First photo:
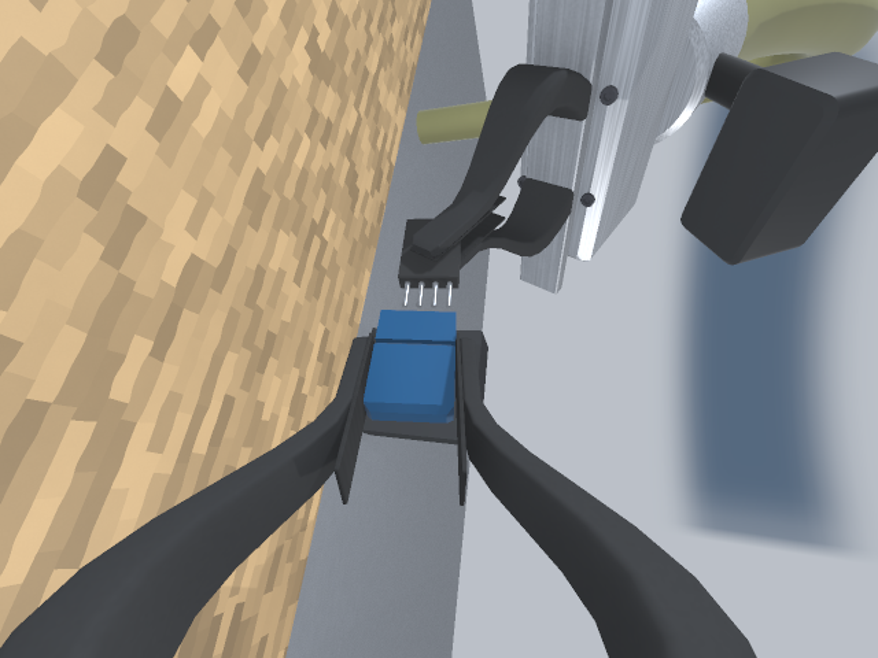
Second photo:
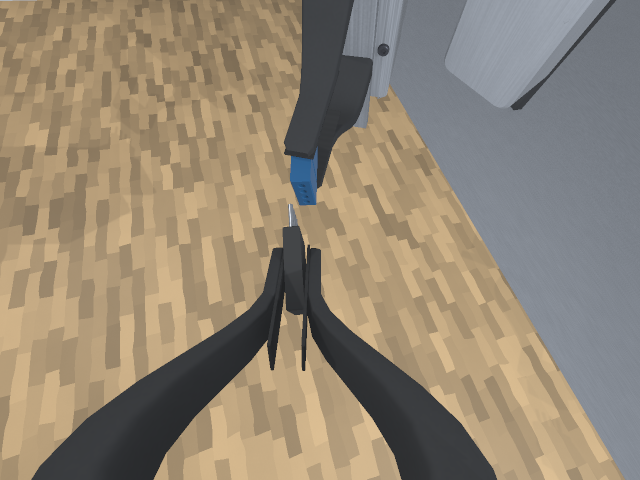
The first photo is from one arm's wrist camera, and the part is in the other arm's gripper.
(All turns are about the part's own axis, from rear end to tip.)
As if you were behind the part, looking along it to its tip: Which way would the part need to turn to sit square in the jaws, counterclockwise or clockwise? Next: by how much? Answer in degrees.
clockwise, 3.6 degrees
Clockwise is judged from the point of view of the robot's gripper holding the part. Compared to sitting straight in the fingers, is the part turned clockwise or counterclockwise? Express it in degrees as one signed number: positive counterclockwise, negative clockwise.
3.6
